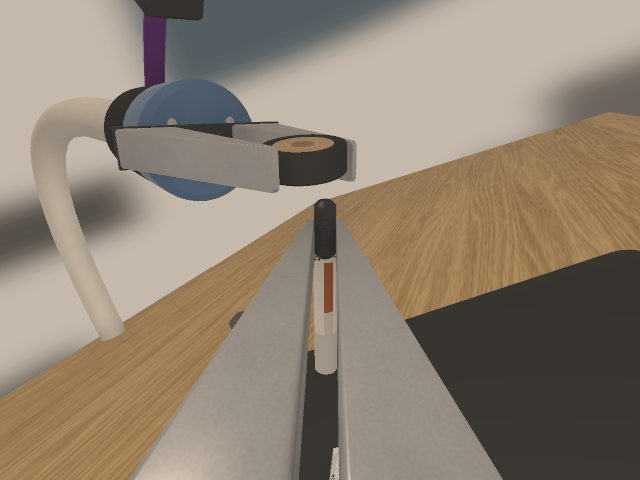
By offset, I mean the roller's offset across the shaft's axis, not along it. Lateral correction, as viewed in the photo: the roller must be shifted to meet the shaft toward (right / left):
Right
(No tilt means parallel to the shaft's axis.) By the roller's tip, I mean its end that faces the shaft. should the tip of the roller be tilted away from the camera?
no
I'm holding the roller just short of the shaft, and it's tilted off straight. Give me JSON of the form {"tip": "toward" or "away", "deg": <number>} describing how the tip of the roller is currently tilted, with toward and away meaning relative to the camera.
{"tip": "away", "deg": 8.4}
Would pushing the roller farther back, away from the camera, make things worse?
Yes
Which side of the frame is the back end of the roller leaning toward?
Left
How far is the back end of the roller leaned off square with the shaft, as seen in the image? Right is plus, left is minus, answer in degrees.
-2.4°
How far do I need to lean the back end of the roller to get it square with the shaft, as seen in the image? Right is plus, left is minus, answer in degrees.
2.4°
